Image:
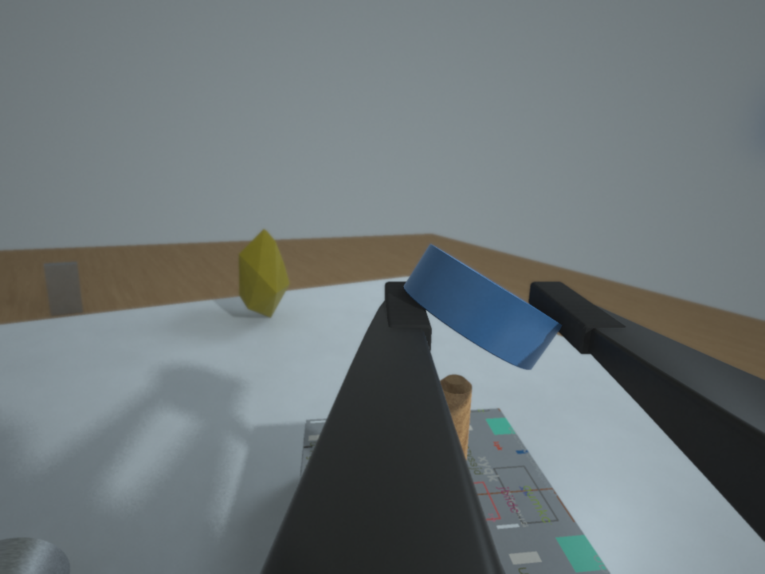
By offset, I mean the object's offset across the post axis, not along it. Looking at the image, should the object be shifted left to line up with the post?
Yes

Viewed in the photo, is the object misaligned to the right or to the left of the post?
Right

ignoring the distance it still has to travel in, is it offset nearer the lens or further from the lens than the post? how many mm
nearer the lens, 6.2 mm

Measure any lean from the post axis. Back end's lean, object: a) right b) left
a

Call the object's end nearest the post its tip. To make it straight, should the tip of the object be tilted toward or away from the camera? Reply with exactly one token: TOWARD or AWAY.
AWAY

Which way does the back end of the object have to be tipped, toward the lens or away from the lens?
Toward the lens

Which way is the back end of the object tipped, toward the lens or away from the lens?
Away from the lens
